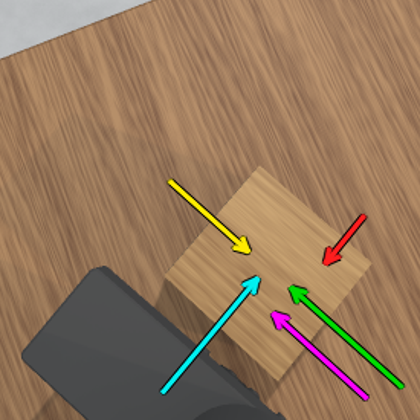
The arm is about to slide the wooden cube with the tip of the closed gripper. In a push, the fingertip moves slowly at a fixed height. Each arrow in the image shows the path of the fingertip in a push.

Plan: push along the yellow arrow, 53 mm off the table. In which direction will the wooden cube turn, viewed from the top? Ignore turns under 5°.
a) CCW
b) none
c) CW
b
